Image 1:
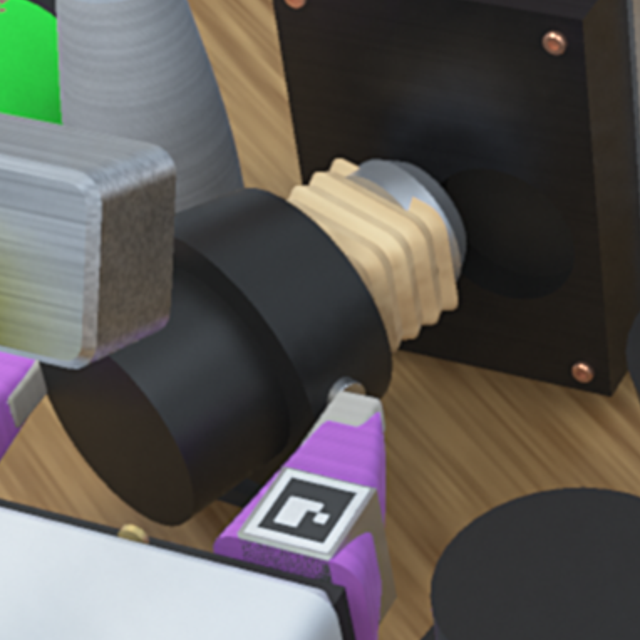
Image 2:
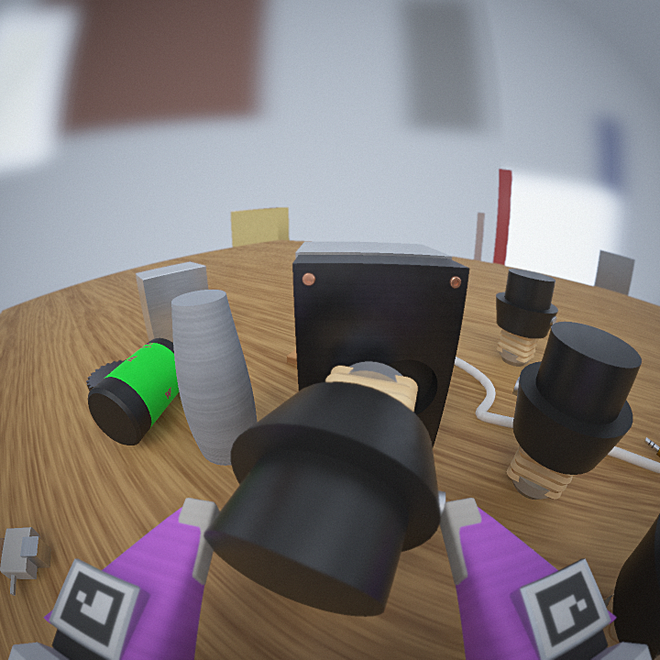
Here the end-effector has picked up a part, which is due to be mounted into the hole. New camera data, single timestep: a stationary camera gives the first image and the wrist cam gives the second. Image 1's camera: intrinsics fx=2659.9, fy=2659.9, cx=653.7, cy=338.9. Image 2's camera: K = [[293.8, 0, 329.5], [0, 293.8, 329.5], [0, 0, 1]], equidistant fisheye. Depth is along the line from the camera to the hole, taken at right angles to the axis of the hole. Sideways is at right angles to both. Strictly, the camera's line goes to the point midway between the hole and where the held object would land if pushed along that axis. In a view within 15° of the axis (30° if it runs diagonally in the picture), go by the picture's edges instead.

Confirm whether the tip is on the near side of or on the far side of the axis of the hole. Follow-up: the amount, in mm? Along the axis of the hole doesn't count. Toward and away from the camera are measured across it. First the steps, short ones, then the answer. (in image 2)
Image 2: tip at (376, 388), hole at (403, 391)
Image 1: tip at (423, 214), hole at (501, 234)
Let g be the gap along the axis, d the offset away from image 2's camera, and s the offset to the right in image 2
s ≈ -9.7 mm
In image 2 it looks -4.9 mm out along the axis: 0.61 g + 0.79 d + 0.05 s = -4.9
In image 1 it looks -14.2 mm across the axis (right is positive): 0.79 d + 0.61 s = -14.2
Solving: g = 6.3 mm, d = -10.5 mm
Final answer: 10.5 mm to the near side

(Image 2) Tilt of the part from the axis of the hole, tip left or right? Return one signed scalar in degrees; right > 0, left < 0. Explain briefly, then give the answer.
Tip at (376, 388)
50 mm back along its center line: (330, 496)
If it were straight, that would be at (401, 499)
The difference has a component of 67.0 px left
At about 3.98 px/mm, that's 67.0 / 3.98 = 16.8 mm
Its back end leans asin(16.8 / 50) = 20° that way, so its tip points right
Final answer: 20

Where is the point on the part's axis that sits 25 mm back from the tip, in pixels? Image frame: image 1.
(327, 281)

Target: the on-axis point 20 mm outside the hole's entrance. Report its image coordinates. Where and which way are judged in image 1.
(457, 296)

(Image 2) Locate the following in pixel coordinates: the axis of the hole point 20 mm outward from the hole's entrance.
(414, 423)

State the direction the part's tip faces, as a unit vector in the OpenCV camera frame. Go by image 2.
[0.34, -0.40, 0.85]

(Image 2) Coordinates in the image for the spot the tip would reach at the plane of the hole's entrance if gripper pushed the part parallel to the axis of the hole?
(374, 379)

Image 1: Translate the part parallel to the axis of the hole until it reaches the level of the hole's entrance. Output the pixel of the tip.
(438, 195)

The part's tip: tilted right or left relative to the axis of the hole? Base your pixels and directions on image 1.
Right
